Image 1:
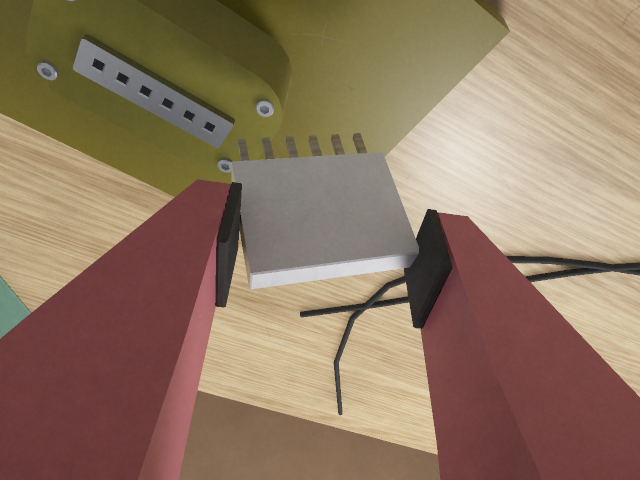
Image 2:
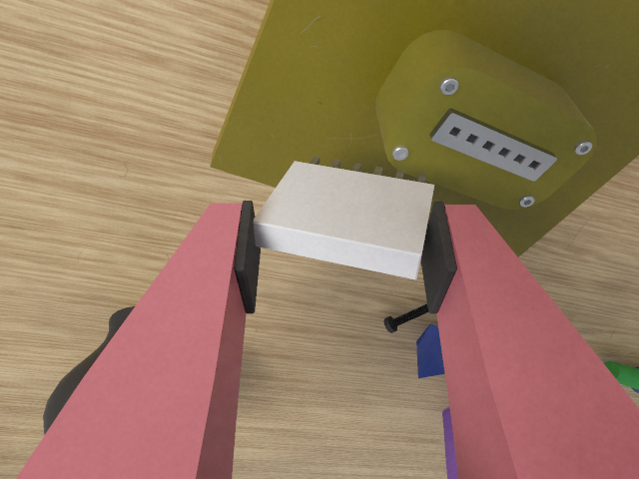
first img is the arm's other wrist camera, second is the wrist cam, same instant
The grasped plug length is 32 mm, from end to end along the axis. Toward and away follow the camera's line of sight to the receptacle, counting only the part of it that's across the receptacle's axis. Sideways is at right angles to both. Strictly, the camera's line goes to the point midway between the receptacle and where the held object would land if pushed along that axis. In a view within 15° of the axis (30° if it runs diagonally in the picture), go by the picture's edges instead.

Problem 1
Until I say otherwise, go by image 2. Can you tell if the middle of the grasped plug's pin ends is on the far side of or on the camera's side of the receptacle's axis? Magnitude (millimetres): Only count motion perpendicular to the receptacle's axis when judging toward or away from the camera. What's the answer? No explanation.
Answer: 13.2 mm to the camera's side
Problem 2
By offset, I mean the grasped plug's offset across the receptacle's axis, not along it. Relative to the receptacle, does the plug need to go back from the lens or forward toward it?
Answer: Back from the lens, 13.2 mm.
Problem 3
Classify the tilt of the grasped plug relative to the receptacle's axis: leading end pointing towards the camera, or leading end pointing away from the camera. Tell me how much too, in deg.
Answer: 17 degrees away
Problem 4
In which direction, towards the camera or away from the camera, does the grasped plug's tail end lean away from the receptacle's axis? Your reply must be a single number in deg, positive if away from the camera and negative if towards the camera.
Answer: -17
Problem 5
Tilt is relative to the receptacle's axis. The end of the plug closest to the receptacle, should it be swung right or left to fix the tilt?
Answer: It should be swung left.
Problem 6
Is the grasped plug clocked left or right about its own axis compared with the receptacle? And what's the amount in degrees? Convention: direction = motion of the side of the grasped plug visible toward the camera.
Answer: 25 degrees left
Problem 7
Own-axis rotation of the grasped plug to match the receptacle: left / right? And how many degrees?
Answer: 25 degrees right
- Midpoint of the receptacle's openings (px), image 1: x=156, y=98
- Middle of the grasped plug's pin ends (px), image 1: x=300, y=138
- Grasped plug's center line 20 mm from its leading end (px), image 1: x=321, y=214
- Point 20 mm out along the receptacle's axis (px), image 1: x=122, y=154
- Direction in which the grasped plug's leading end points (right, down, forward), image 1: [-0.23, -0.84, 0.49]
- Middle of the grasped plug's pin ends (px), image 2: x=368, y=167
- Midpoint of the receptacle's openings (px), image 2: x=496, y=149
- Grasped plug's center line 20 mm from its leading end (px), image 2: x=348, y=214
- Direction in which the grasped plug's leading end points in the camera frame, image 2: [0.27, -0.57, 0.78]
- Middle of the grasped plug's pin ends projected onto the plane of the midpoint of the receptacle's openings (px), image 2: x=365, y=153
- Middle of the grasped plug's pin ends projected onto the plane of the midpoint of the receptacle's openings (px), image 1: x=303, y=123
